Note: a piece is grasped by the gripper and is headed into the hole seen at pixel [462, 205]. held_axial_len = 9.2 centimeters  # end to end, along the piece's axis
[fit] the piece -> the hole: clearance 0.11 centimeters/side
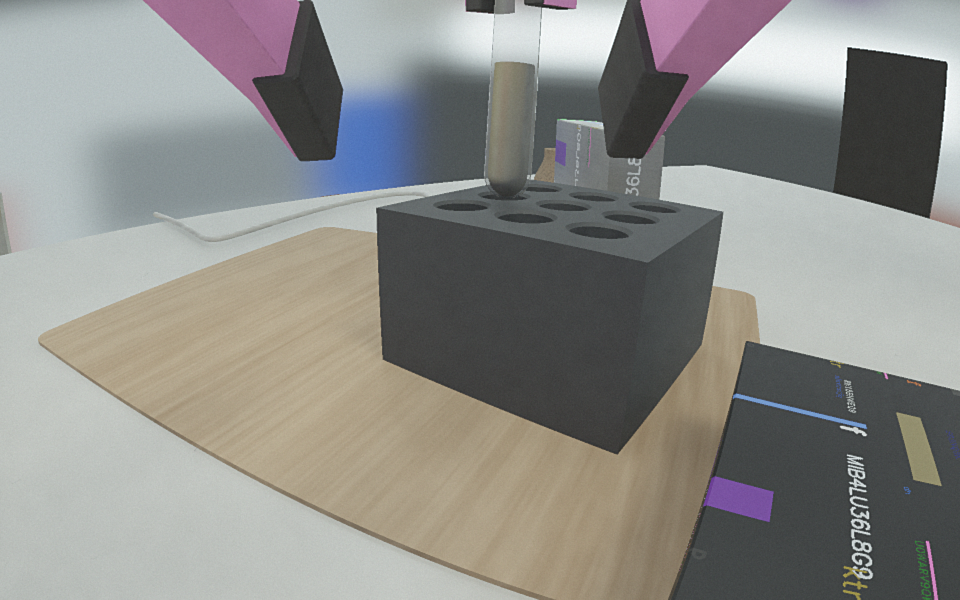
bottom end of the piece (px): (505, 198)
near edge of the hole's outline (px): (461, 210)
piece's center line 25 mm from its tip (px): (510, 132)
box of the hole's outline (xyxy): [436, 200, 488, 210]
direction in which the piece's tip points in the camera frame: [-0.06, 0.95, 0.29]
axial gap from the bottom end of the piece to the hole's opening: 3.2 mm
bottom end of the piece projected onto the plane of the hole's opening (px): (505, 206)
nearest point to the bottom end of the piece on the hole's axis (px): (462, 196)

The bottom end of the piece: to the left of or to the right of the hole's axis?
right

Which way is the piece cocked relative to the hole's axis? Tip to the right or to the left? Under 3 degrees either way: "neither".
neither

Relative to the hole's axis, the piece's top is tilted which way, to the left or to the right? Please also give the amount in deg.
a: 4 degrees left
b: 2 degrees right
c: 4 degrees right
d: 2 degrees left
b

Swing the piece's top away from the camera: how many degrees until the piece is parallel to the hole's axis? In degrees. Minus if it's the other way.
-4

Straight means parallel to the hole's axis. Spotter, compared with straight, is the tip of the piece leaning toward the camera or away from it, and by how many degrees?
Toward the camera, 4°

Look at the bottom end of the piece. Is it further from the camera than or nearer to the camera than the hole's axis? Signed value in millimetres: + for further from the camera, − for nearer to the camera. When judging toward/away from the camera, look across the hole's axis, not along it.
-0.5
